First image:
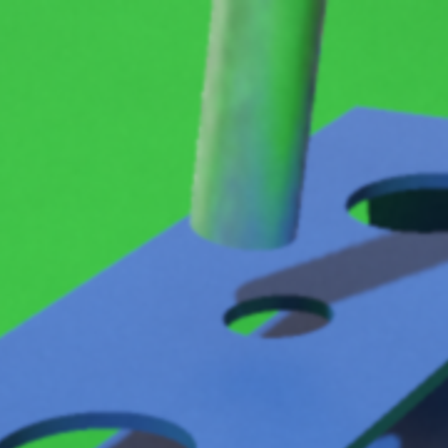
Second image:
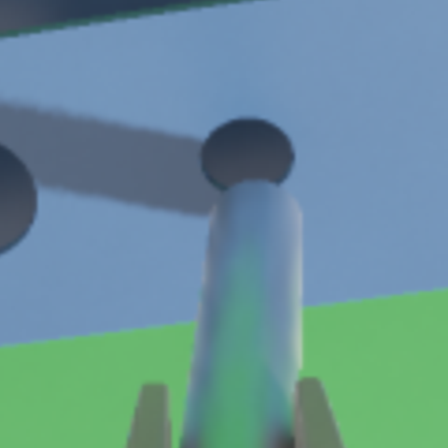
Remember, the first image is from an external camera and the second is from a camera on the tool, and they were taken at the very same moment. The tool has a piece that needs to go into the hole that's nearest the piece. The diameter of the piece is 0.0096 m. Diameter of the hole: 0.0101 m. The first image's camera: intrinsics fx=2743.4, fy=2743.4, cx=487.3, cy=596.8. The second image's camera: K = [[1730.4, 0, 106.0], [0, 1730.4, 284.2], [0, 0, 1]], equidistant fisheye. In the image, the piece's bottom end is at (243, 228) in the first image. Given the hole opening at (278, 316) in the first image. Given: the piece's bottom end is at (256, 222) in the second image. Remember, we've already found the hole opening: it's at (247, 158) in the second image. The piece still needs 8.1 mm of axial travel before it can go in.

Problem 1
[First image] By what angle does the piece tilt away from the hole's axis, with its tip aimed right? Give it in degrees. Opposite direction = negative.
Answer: -10
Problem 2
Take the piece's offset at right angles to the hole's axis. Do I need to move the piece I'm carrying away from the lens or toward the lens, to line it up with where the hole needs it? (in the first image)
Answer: I need to move it toward the lens.
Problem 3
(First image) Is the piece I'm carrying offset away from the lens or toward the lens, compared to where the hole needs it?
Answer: It's offset away from the lens.
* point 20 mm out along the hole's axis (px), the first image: (265, 102)
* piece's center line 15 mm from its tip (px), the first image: (262, 68)
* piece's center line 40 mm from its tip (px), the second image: (239, 427)
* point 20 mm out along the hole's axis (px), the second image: (253, 268)
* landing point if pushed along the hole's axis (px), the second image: (253, 180)
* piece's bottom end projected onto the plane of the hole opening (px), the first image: (249, 312)
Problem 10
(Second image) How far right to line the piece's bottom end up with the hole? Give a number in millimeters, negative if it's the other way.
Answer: -0.6
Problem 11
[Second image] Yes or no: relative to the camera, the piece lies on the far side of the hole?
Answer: Yes
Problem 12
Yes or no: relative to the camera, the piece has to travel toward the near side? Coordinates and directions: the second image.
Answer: Yes
